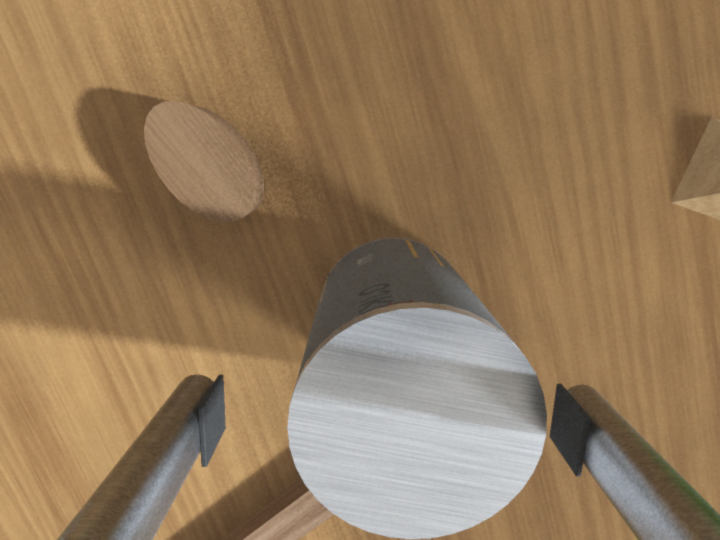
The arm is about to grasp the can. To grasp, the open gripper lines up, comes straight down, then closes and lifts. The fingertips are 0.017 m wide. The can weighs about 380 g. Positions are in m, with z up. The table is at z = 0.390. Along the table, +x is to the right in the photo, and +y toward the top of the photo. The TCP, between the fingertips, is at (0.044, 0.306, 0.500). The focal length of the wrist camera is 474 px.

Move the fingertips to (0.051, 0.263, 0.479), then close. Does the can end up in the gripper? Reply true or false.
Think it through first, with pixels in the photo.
Open fingertips: (272, 484) and (538, 490)
Their height above the table: 0.089 m
Way in: clear.
The fingers overlap it by 0.021 m from their tips.
They meet a corner or a slope.
That's too steep for friction to hold.
Answer: false

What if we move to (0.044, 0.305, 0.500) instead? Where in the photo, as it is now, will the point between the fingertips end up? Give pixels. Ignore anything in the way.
(389, 410)

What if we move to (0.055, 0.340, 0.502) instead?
(435, 291)

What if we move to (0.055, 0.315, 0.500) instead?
(432, 377)

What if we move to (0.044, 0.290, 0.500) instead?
(388, 455)

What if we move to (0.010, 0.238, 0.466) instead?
(294, 517)

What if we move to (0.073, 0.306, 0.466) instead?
(468, 355)

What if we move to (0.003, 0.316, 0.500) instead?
(241, 373)
